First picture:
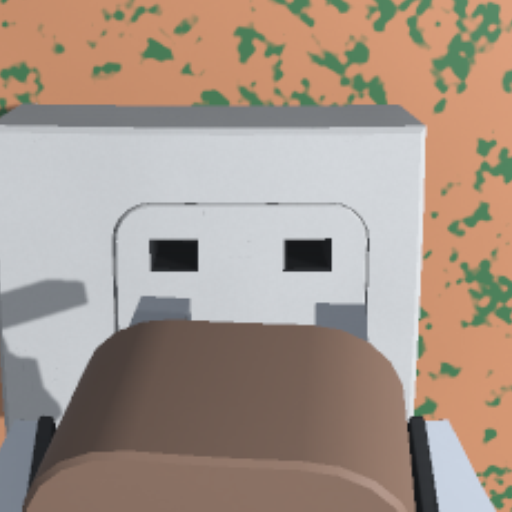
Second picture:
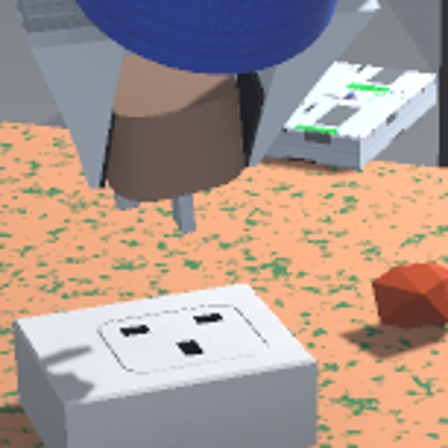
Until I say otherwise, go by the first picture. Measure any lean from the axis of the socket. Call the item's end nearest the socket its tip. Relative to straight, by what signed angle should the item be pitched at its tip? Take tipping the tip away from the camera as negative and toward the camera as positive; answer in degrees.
-8°
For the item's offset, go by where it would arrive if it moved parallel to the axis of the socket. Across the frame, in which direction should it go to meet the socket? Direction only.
left
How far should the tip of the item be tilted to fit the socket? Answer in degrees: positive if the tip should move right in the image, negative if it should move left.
-6°
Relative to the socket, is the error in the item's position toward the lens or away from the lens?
Toward the lens
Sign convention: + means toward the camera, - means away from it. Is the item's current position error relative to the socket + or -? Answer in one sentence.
The error is +.
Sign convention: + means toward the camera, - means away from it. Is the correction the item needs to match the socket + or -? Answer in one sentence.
The correction is -.
